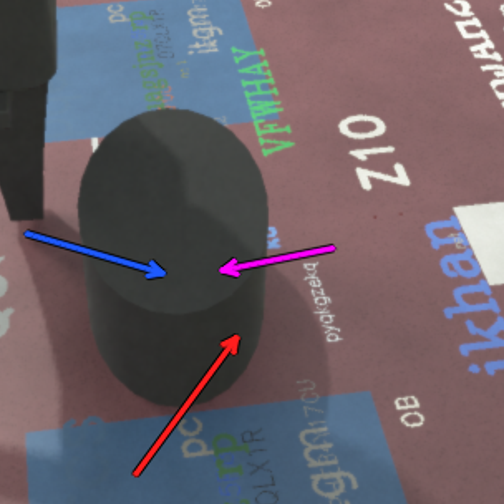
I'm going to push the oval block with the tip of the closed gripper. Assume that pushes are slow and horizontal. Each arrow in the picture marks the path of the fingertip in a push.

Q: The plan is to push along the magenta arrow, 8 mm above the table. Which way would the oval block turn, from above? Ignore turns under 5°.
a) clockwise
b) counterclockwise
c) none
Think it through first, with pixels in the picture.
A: The push goes from [332, 248] to [222, 270].
In the picture, it goes mostly left.
The center of mass is at [174, 250]. Projected to the push's height, it's at [174, 279].
The push's line passes through the center of mass.
Pushing left, through the center of mass, slides it with almost no turn.
Answer: c
